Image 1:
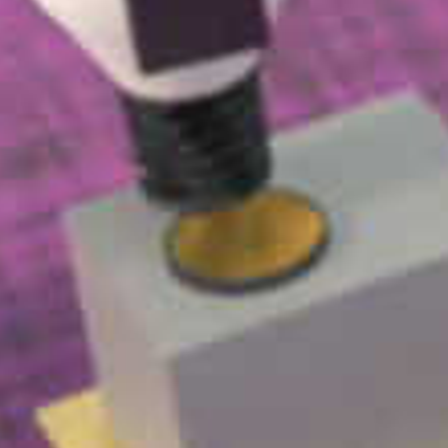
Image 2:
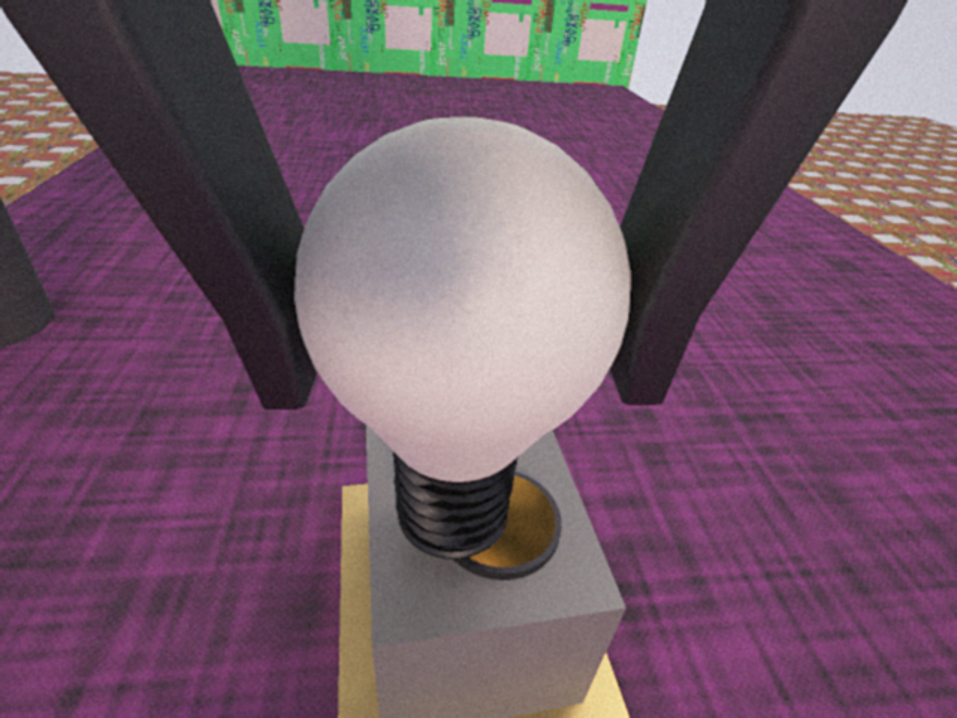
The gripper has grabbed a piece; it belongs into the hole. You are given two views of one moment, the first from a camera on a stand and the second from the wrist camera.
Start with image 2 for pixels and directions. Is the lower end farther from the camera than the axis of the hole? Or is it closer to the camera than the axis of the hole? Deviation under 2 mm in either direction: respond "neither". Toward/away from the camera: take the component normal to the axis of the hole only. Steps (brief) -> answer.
Image 2: lower end at [452, 512], hole at [499, 515]
Image 1: lower end at [206, 178], hole at [245, 234]
Let g be the gap along the axis, d the offset away from image 2's camera, and s the offset to the right in image 2
s ≈ -11.2 mm
In image 2 it looks -0.9 mm out along the axis: 0.6 g + 0.8 d + 0.06 s = -0.9
In image 1 it looks 11.4 mm out along the axis: 0.83 g + 0.01 d - 0.56 s = 11.4
Solving: g = 6.2 mm, d = -5.0 mm
Answer: Closer

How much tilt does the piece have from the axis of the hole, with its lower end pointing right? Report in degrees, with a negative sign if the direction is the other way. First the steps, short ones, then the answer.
Lower end at [452, 512]
50 mm back along its center line: [461, 331]
If it were straight, that would be at [462, 331]
The difference has a component of 1.0 px left
At about 5.76 px/mm, that's 1.0 / 5.76 = 0.2 mm
Its top leans asin(0.2 / 50) = 0° that way
Answer: 0

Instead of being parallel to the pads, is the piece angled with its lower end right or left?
Left

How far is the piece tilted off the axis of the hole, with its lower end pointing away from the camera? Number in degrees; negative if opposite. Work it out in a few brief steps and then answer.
If it were straight, the piece would be seen about 37° from end-on
It's seen about 37° from end-on
Its top leans 37 - 37 = 0°
Answer: 0
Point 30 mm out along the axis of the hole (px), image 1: [221, 97]
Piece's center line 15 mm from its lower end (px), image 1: [194, 110]
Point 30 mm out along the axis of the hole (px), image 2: [512, 427]
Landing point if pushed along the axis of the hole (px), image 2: [451, 528]
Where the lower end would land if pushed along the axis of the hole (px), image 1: [211, 206]

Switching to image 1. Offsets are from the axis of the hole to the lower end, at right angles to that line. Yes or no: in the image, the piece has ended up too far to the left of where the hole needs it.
Yes
